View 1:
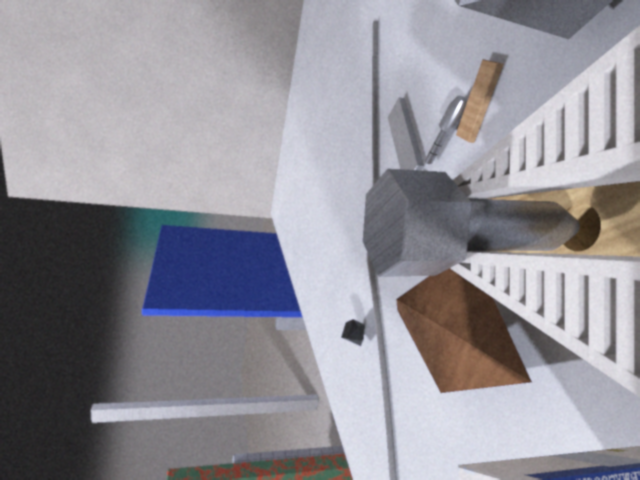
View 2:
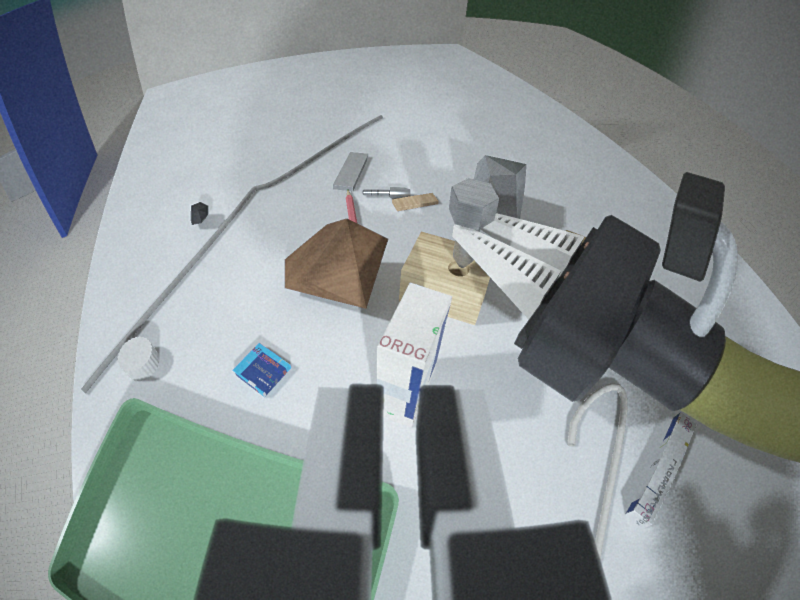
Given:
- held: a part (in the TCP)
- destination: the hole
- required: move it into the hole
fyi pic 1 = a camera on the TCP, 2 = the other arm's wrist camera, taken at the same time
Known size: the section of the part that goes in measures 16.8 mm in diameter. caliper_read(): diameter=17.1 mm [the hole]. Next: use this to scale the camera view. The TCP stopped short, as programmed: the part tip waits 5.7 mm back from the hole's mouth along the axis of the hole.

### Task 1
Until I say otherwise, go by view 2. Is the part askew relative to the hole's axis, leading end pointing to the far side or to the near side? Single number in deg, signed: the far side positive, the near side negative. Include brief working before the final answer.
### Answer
If it were straight, the part would be seen about 46° from end-on
It's seen about 43° from end-on
Its tail end leans 46 - 43 = 3° to the near side, so its leading end points to the far side
Answer: +3
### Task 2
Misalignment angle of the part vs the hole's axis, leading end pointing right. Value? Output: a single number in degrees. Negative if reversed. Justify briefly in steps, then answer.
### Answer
Leading end at (462, 264)
50 mm back along its center line: (470, 216)
If it were straight, that would be at (473, 214)
The difference has a component of 2.0 px left
At about 1.44 px/mm, that's 2.0 / 1.44 = 1.4 mm
Its tail end leans asin(1.4 / 50) = 2° that way, so its leading end points right
Answer: +2
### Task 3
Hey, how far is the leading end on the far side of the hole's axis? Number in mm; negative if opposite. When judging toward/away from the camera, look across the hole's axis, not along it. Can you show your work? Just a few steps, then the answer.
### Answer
View 2: leading end at (462, 264), hole at (458, 268)
View 1: leading end at (571, 226), hole at (578, 227)
Let g be the gap along the axis, d the offset away from view 2's camera, and s the offset to the right in view 2
s ≈ 2.0 mm
In view 2 it looks 3.4 mm out along the axis: 0.71 g + 0.7 d = 3.4
In view 1 it looks -0.2 mm across the axis (down is positive): -0.85 d - 0.52 s = -0.2
Solving: g = 5.8 mm, d = -1.0 mm
Answer: -1.0
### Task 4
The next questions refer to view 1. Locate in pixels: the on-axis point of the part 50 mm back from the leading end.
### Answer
(446, 224)
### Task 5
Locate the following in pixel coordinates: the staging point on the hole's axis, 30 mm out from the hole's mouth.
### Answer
(509, 220)
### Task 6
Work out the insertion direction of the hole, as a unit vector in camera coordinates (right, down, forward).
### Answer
[0.95, 0.07, 0.29]
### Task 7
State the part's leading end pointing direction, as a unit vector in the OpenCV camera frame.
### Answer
[0.96, 0.00, 0.29]
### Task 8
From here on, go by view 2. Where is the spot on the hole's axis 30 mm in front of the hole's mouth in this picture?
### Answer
(465, 240)
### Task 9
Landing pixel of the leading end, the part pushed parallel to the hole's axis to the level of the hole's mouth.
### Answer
(460, 270)
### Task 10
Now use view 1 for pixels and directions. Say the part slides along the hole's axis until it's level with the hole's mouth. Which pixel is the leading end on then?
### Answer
(584, 227)
